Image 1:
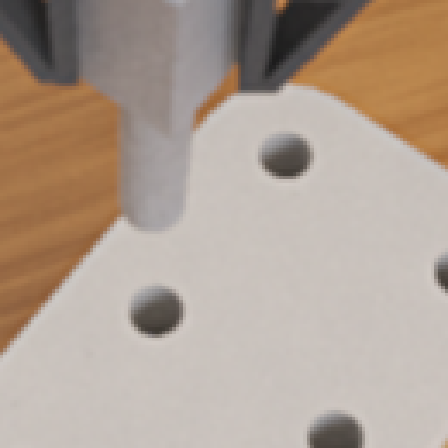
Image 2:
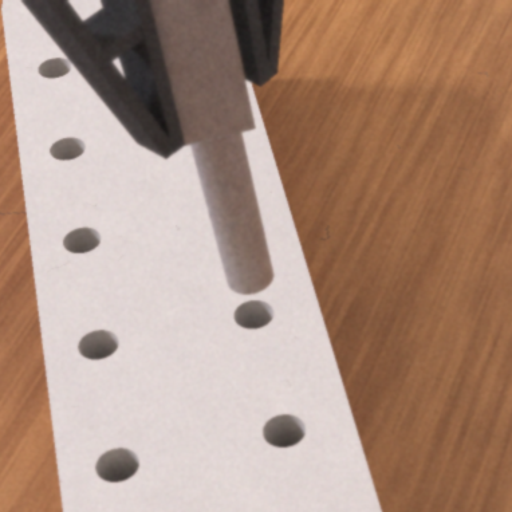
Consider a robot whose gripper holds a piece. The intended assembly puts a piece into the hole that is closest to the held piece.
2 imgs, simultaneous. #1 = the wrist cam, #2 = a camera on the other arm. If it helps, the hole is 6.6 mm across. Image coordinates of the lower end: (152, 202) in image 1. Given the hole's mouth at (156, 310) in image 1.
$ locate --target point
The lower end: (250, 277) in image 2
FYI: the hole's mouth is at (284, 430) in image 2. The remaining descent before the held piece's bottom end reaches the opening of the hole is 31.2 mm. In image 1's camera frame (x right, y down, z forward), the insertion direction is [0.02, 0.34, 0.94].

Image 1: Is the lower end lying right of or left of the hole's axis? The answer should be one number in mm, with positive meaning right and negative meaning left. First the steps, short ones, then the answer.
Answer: Lower end at (152, 202), hole at (156, 310)
Gap along the axis ≈ 31.2 mm
Pushed straight in, it lands at (162, 325)
Its miss has a component of 5.0 px right
Scale that way ≈ 8.76 px/mm
Offset = 5.0 / 8.76 = 0.6 mm
=> 0.6
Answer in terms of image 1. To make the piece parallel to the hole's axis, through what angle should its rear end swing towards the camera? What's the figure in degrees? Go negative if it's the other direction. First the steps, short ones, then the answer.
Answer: If it were straight, the piece would be seen about 27° from end-on
It's seen about 24° from end-on
Its rear end leans 27 - 24 = 3° towards the camera, so its lower end points away from the camera
=> -3
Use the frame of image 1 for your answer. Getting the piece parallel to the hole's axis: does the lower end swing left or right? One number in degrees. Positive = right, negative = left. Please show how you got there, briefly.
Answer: Lower end at (152, 202)
30 mm back along its center line: (160, 46)
If it were straight, that would be at (139, 30)
The difference has a component of 19.2 px right
At about 12.93 px/mm, that's 19.2 / 12.93 = 1.5 mm
Its rear end leans asin(1.5 / 30) = 3° that way, so its lower end points left
=> 3
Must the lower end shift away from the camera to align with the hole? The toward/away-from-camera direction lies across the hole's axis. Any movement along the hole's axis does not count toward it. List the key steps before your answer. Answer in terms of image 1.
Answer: Image 1: lower end at (152, 202), hole at (156, 310)
Image 2: lower end at (250, 277), hole at (284, 430)
Let g be the gap along the axis, d the offset away from image 1's camera, and s the offset to the right in image 1
s ≈ 0.6 mm
In image 1 it looks 10.3 mm out along the axis: 0.39 g + 0.92 d = 10.3
In image 2 it looks 20.7 mm out along the axis: 0.64 g - 0.52 d - 0.56 s = 20.7
Solving: g = 31.2 mm, d = -2.0 mm
=> yes
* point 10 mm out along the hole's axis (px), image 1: (153, 275)
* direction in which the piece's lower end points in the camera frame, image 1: [-0.03, 0.30, 0.95]
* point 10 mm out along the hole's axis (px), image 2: (278, 386)
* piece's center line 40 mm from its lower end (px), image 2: (185, 13)
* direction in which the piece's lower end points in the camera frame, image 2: [0.11, 0.59, 0.80]
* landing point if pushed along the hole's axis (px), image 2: (272, 428)
